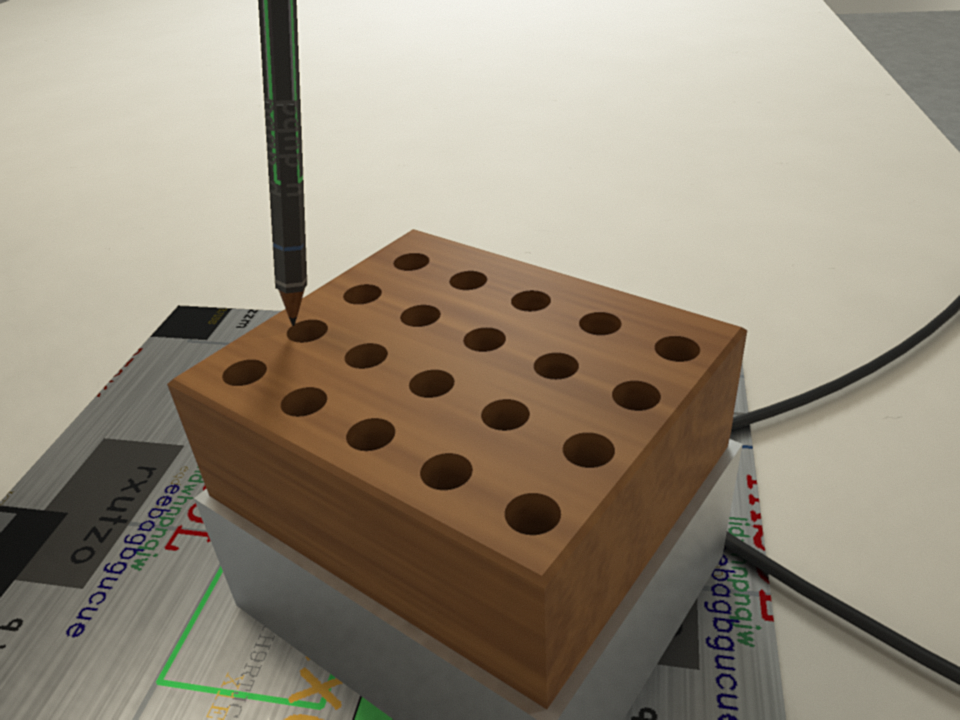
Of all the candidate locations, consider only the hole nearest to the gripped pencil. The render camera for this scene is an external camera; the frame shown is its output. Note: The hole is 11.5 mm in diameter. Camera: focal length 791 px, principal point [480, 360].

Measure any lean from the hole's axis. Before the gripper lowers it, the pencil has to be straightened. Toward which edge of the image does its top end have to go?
Left

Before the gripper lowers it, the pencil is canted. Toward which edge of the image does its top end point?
Right

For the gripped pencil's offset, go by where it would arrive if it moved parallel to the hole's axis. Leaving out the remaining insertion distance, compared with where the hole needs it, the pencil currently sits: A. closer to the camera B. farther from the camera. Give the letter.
B

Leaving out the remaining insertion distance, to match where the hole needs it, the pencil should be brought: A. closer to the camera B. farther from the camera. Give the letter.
A

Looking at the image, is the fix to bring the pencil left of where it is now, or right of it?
The fix is to bring it right.

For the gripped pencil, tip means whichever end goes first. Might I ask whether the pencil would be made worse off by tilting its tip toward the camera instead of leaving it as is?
Yes

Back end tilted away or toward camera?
away
